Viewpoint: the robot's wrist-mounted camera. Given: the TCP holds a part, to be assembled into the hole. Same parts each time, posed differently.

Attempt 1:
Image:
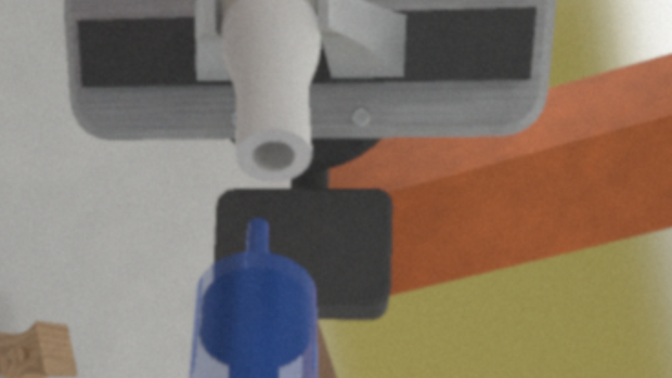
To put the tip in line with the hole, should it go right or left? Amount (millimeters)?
Right, 2.7 mm

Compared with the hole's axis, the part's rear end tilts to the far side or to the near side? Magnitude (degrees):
Near side, 10 degrees

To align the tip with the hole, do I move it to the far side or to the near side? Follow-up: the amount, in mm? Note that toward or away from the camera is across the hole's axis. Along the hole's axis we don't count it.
Near side, 6.0 mm

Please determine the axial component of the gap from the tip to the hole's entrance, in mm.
9.2 mm

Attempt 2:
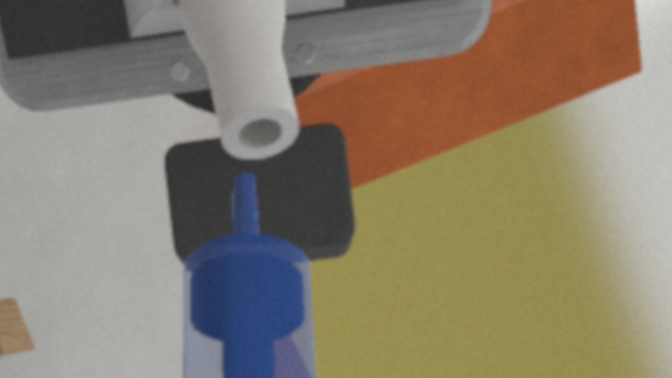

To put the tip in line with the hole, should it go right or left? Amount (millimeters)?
Right, 3.9 mm

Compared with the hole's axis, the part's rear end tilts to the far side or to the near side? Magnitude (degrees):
Near side, 2 degrees

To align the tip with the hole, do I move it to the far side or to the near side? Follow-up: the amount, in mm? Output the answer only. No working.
Near side, 0.4 mm

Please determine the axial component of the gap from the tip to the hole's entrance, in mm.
7.1 mm

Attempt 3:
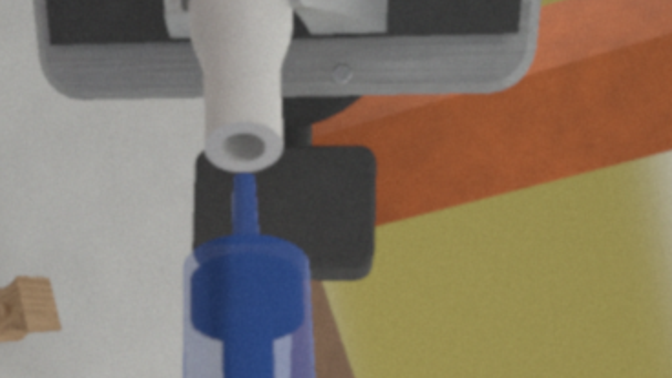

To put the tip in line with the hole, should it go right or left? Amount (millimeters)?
0.0 mm

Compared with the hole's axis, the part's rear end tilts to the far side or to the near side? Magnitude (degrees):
0 degrees

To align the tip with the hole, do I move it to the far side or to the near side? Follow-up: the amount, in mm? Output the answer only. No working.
0.0 mm

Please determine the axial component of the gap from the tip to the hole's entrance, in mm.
5.8 mm

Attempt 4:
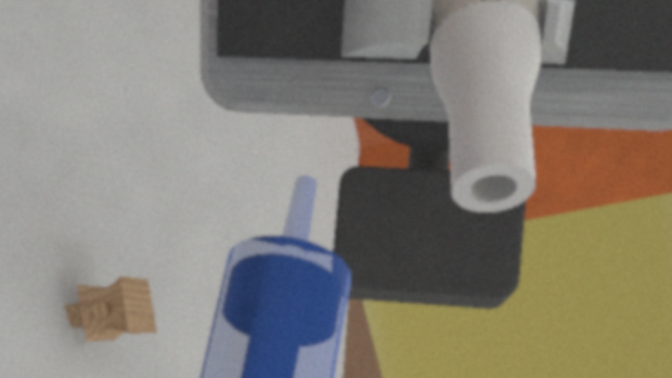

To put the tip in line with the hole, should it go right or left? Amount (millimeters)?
Right, 28.1 mm

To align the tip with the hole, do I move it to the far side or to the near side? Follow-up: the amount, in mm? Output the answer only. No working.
Far side, 5.0 mm

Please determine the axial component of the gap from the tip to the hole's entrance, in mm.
0.4 mm

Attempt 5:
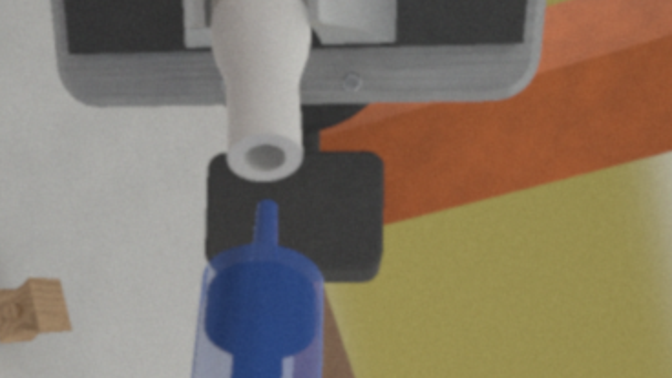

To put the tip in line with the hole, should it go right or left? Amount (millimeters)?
Left, 0.2 mm

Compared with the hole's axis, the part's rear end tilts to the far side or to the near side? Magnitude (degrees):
Near side, 9 degrees

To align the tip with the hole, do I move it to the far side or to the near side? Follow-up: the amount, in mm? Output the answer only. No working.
Near side, 0.1 mm

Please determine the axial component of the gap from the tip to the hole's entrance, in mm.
9.4 mm

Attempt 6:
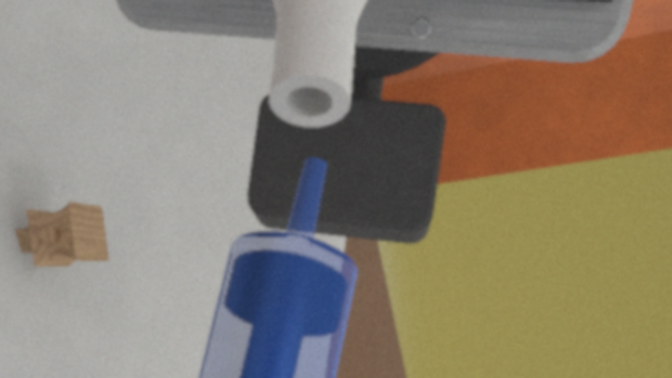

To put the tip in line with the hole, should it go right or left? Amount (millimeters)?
Left, 1.7 mm

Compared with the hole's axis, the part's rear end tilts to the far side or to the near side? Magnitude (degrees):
Far side, 4 degrees

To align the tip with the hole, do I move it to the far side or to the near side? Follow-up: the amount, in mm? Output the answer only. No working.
Far side, 0.5 mm

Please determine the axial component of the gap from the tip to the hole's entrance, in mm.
11.0 mm
